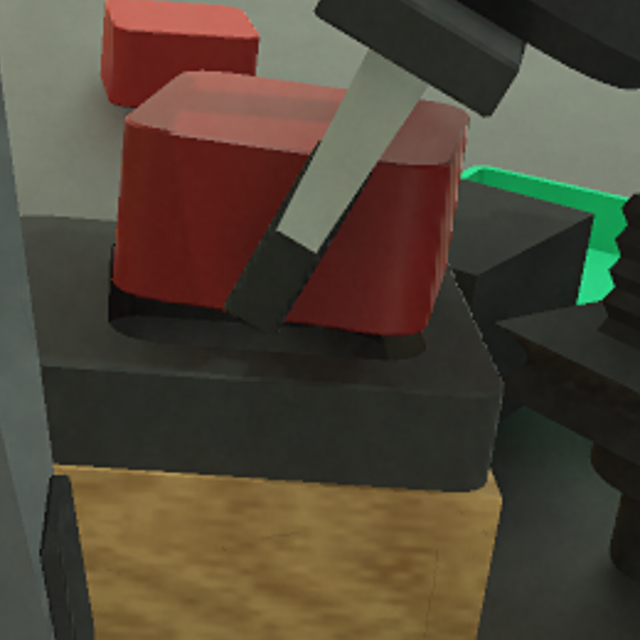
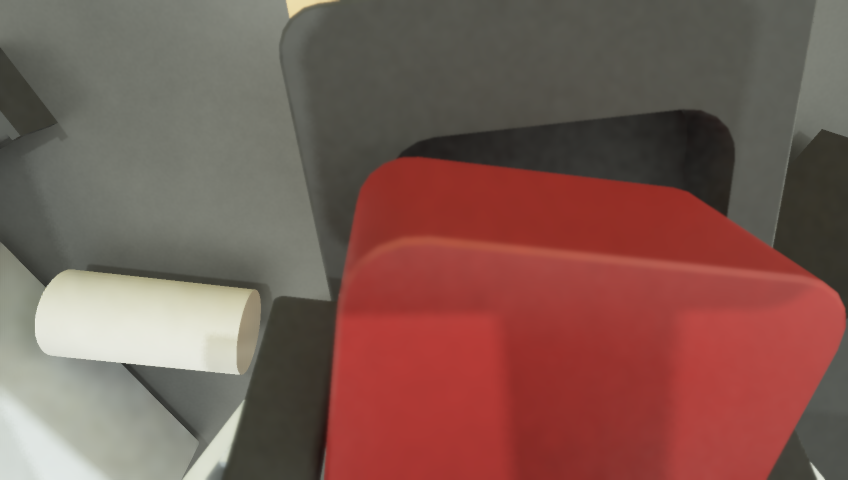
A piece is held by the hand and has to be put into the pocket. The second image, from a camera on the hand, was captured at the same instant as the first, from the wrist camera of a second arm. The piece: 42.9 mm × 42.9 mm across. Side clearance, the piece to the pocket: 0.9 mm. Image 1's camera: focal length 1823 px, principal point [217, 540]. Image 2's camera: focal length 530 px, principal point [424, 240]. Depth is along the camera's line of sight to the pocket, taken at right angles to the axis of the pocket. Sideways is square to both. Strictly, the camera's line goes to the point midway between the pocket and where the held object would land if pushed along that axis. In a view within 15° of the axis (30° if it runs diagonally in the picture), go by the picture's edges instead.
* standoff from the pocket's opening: 6.2 mm
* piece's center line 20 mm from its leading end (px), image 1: [303, 132]
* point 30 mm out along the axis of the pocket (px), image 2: [639, 447]
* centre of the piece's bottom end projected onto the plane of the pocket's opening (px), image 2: [503, 302]
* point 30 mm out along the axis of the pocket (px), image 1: [284, 91]
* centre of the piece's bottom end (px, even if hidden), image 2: [510, 327]
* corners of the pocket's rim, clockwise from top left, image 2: [376, 143], [743, 102], [702, 392], [418, 418]

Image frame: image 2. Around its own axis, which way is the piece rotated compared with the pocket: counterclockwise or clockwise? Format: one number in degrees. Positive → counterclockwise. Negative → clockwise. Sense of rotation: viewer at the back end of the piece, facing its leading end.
-14

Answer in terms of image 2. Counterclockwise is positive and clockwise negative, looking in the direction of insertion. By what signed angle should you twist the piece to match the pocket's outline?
+14°
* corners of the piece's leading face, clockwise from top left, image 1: [175, 215], [447, 256], [418, 341], [105, 292]
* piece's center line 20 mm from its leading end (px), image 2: [550, 443]

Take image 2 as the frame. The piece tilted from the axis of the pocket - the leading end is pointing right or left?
left

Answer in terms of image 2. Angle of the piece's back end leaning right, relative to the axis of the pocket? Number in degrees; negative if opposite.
+2
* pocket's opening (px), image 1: [261, 294]

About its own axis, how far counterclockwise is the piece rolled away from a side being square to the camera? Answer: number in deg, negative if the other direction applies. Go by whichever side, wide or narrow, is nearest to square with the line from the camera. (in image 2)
-28
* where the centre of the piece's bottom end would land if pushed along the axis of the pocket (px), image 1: [281, 314]

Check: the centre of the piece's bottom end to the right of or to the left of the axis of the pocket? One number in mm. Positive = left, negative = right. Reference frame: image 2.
+8.2

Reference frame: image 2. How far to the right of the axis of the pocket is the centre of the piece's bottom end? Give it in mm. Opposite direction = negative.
-8.2
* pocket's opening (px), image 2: [558, 281]
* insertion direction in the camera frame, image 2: [-0.01, -0.42, 0.91]
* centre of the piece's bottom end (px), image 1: [286, 273]

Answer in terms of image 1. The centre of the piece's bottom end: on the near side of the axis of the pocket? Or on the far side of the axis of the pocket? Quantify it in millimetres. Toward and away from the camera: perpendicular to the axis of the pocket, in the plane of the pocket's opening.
near side, 7.5 mm

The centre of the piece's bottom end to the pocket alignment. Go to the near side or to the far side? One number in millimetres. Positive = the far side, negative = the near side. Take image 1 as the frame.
+7.5

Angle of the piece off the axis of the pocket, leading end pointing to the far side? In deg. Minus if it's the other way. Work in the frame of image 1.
-2

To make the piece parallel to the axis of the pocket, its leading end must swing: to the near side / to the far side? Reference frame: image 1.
far side

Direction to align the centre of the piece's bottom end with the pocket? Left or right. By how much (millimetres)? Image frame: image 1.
left, 3.3 mm

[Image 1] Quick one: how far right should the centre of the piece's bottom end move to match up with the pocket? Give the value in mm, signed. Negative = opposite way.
-3.3
